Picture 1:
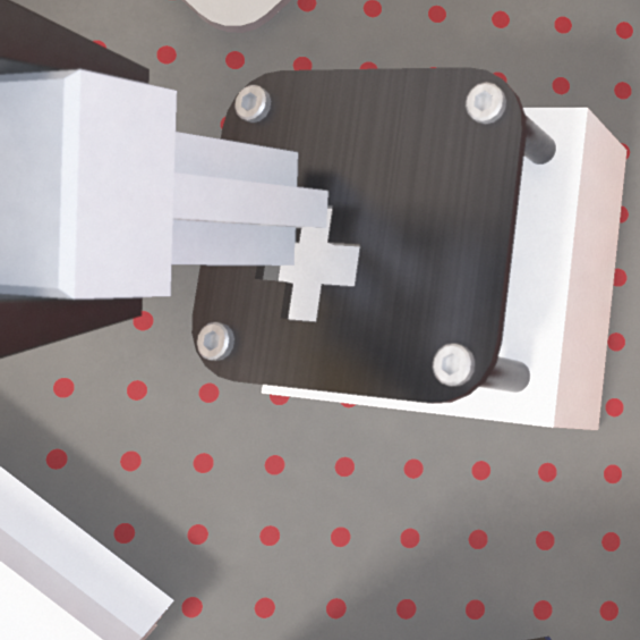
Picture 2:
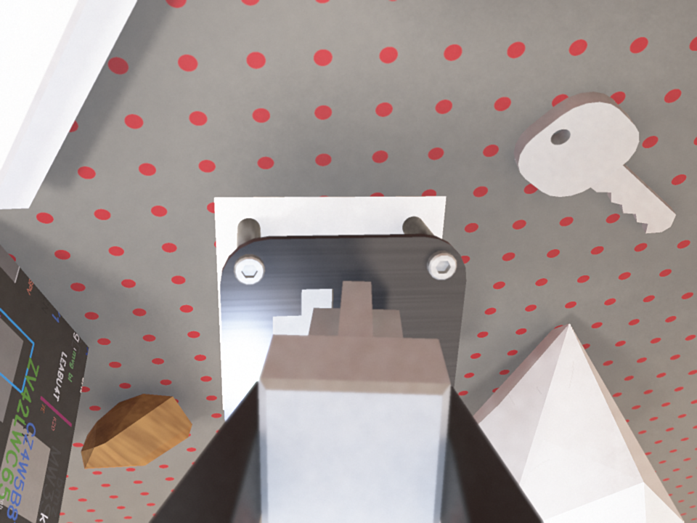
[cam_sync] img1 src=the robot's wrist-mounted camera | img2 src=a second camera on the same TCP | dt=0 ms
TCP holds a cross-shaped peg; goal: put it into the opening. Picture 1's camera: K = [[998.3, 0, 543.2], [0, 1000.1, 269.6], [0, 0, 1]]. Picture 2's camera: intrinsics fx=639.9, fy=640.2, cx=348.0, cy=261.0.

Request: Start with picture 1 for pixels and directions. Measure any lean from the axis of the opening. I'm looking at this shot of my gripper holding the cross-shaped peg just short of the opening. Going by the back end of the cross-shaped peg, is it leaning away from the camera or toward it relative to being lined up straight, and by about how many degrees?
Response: Away from the camera, 1.7°
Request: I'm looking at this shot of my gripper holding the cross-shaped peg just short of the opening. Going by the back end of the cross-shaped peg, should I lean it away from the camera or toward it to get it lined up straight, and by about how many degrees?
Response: Toward the camera, 1.7°
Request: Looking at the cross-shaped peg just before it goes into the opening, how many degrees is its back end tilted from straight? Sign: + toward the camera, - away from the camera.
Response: -1.7°
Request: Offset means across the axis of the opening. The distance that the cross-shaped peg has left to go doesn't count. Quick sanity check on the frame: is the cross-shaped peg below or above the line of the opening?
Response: Above
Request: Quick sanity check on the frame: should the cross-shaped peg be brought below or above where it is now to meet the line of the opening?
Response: Below
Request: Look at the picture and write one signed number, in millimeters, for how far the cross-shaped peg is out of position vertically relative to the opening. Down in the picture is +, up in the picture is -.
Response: -6.2 mm
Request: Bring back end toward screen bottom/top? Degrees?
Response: Toward screen top, 10.6°
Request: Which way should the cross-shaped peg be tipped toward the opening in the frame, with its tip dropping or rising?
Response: dropping
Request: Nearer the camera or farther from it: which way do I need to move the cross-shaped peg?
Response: Nearer the camera.
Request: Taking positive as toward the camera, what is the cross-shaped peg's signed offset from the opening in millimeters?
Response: -4.7 mm
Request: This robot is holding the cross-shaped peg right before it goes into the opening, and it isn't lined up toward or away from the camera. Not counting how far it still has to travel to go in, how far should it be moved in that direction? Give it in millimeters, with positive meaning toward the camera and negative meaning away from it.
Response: +4.7 mm
